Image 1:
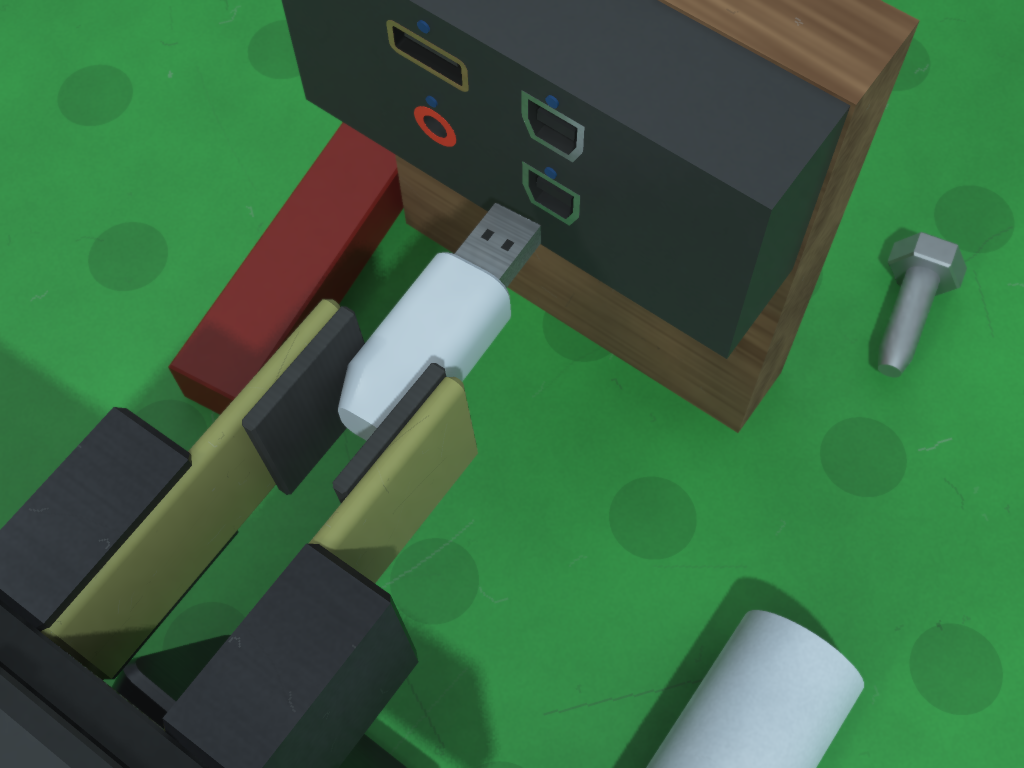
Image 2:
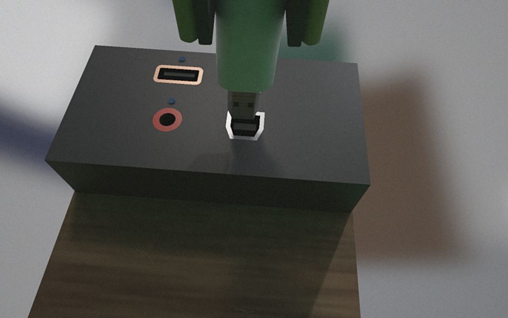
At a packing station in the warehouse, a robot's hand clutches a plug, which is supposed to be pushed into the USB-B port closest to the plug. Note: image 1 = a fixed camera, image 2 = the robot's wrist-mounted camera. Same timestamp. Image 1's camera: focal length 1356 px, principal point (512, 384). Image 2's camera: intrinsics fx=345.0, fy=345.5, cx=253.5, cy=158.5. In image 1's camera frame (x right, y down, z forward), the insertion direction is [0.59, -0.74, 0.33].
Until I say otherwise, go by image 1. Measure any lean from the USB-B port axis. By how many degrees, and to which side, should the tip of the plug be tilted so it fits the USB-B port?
2° to the right
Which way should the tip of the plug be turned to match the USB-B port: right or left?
Right
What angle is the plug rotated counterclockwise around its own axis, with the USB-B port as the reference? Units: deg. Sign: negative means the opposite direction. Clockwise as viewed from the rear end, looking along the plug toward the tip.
4
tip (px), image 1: (519, 227)
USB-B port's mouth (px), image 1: (550, 196)
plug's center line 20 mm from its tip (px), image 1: (444, 323)
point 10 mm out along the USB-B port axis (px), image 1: (512, 242)
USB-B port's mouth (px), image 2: (244, 125)
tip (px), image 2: (242, 108)
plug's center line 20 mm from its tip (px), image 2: (247, 47)
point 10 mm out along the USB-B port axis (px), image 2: (244, 102)
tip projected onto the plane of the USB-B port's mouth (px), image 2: (242, 124)
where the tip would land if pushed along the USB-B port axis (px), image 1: (547, 194)
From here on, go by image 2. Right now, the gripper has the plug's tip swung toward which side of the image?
Left
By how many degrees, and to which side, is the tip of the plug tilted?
3° to the left
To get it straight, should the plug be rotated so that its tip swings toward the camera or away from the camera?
Away from the camera
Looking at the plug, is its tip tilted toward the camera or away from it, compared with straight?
toward
